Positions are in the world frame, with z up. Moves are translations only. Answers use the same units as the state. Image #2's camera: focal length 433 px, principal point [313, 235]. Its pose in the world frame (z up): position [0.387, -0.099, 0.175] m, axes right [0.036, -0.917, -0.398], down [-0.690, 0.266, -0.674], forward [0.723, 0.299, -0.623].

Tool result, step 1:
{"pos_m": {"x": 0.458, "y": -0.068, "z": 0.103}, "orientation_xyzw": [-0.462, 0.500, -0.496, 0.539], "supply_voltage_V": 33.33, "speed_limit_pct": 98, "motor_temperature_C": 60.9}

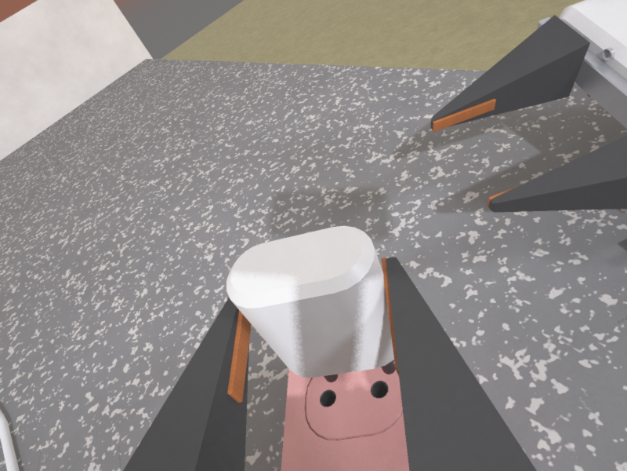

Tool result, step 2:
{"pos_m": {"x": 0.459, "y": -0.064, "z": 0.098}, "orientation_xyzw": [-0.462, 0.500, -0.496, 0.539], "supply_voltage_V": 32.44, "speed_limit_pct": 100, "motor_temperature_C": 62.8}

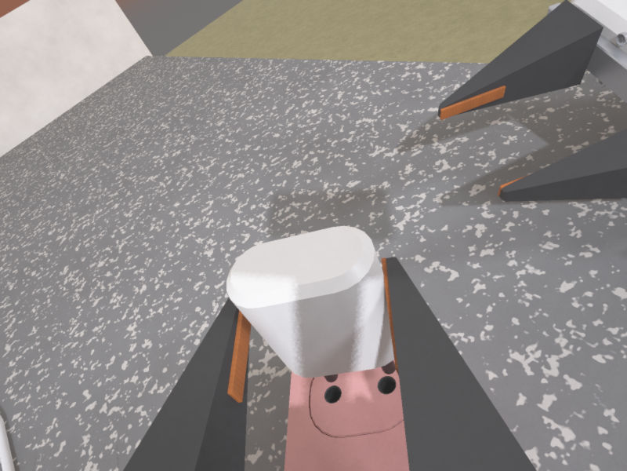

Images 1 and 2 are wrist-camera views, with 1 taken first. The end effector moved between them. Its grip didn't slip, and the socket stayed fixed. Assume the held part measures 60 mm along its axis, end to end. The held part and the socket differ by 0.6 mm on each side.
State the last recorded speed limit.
100%

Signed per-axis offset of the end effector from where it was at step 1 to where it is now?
{"x": 0.001, "y": 0.004, "z": -0.005}

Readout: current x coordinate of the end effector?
0.459 m

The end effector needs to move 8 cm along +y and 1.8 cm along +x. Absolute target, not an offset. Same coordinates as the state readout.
{"x": 0.477, "y": 0.016, "z": 0.098}
